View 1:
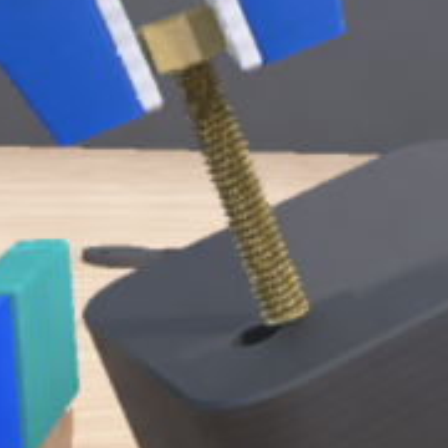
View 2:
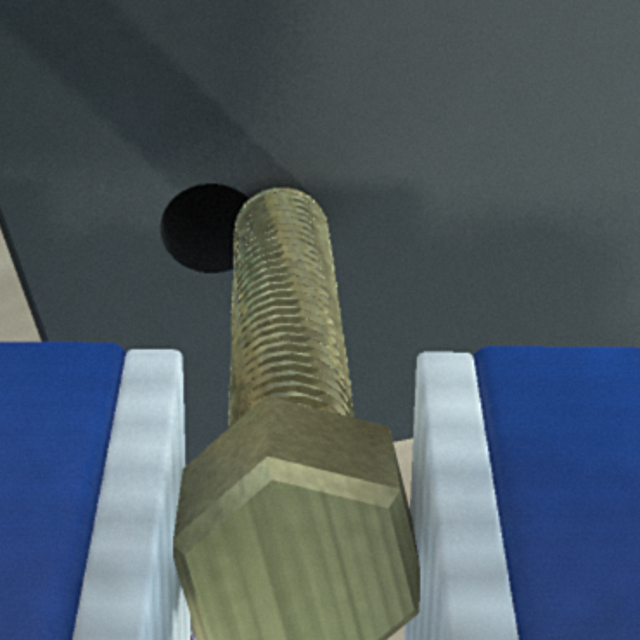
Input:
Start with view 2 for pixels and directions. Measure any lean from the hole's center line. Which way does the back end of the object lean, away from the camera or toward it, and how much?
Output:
Toward the camera, 8 degrees.
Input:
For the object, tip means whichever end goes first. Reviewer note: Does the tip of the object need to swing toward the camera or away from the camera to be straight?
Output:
The tip needs to swing 8° toward the camera.
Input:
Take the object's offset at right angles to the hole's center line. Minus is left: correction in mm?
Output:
-4 mm
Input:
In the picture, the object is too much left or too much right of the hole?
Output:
Too much right
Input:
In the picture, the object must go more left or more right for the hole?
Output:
More left
